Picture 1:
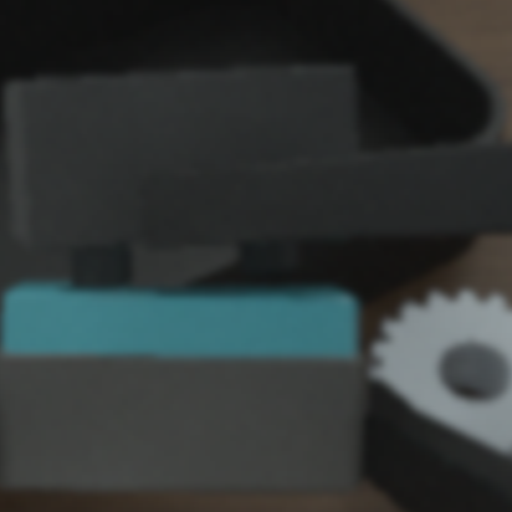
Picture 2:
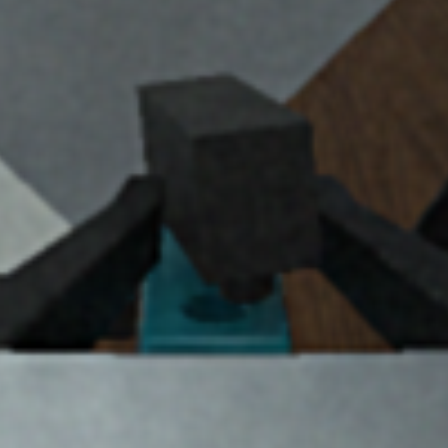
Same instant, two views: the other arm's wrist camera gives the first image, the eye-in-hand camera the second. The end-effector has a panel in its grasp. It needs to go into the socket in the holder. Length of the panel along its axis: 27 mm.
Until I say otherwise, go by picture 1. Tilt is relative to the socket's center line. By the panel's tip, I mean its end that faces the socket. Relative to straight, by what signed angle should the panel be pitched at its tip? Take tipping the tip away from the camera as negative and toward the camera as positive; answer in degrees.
+5.3°
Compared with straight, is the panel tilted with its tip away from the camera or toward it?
It's tilted with its tip away from the camera.
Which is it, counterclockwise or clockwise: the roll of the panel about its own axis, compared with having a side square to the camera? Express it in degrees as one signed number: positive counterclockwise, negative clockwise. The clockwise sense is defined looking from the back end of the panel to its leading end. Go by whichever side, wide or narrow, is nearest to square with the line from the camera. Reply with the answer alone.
+14.5
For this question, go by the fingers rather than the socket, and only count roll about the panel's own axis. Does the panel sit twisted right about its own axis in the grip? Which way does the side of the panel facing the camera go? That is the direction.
yes
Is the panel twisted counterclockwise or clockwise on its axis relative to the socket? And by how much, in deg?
12.6° counterclockwise
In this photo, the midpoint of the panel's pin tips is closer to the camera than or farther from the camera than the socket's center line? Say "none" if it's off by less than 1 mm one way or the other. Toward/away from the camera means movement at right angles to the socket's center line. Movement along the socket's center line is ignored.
farther
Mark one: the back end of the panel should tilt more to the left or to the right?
right
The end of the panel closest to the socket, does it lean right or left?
It leans right.
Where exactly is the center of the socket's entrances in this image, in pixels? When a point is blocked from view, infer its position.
(178, 291)
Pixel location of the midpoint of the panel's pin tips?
(187, 279)
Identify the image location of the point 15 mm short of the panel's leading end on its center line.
(181, 164)
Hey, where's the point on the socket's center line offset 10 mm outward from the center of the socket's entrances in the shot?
(179, 213)
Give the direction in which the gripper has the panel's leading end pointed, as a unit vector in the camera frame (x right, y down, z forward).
[0.06, 0.99, 0.11]
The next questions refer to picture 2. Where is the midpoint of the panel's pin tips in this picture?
(229, 270)
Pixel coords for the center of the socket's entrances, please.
(213, 276)
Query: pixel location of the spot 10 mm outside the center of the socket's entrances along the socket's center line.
(213, 216)
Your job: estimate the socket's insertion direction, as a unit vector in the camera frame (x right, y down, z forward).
[0.00, 0.97, 0.23]
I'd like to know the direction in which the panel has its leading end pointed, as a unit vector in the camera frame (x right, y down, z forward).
[0.09, 0.98, 0.16]
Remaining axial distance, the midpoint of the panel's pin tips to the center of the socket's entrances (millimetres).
1.5 mm
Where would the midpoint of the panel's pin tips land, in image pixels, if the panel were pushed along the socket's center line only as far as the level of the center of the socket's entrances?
(229, 279)
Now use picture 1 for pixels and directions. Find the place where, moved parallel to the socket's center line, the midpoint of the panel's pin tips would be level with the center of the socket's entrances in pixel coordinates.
(187, 290)
